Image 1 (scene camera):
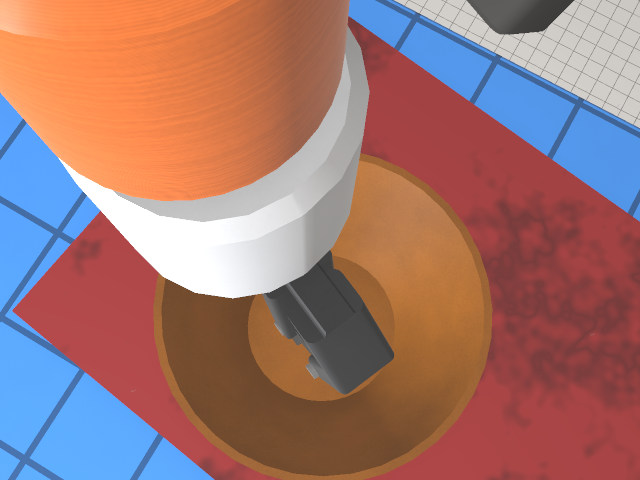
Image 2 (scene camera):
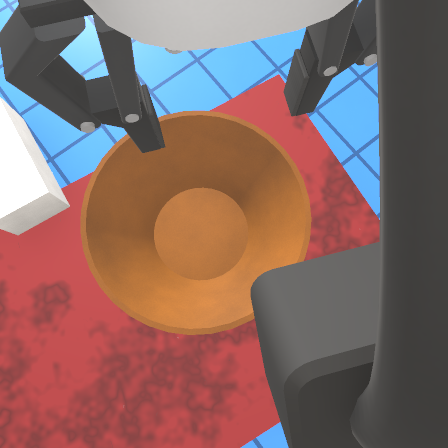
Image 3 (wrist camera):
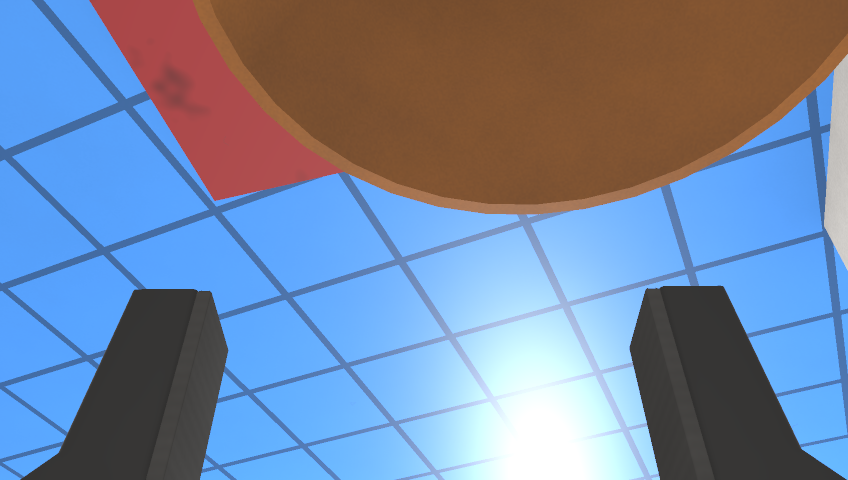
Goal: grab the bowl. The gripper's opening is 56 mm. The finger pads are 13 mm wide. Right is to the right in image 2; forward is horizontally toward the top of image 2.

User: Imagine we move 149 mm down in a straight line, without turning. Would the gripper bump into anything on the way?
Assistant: Yes.
